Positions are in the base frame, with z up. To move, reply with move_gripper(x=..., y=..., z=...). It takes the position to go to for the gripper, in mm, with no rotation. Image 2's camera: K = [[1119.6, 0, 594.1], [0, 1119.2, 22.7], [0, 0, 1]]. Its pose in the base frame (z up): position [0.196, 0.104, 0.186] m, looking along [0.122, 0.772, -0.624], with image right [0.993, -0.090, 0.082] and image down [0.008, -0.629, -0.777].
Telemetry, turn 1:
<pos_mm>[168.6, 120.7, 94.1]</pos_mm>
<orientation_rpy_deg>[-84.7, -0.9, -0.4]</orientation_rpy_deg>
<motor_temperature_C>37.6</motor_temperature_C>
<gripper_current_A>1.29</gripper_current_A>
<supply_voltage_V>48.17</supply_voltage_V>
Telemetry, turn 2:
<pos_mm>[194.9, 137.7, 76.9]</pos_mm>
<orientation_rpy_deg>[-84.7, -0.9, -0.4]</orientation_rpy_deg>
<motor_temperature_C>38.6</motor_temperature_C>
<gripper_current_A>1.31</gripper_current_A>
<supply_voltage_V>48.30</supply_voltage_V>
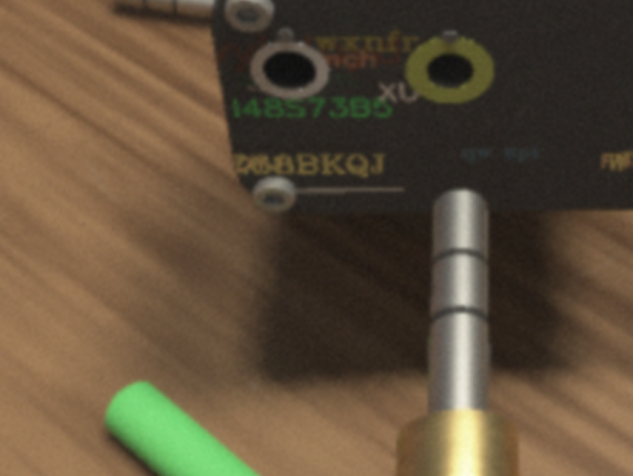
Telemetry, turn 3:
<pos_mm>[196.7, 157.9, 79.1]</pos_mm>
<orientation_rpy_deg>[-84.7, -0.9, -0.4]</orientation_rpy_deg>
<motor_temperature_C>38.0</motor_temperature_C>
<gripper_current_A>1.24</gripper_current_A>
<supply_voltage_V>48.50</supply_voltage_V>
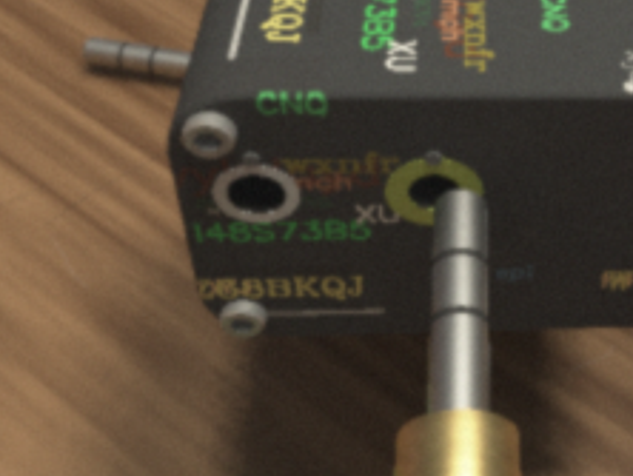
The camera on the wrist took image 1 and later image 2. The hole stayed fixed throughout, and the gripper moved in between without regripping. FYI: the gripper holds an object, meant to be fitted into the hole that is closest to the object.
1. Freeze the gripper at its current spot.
move_gripper(x=196.7, y=157.9, z=79.1)
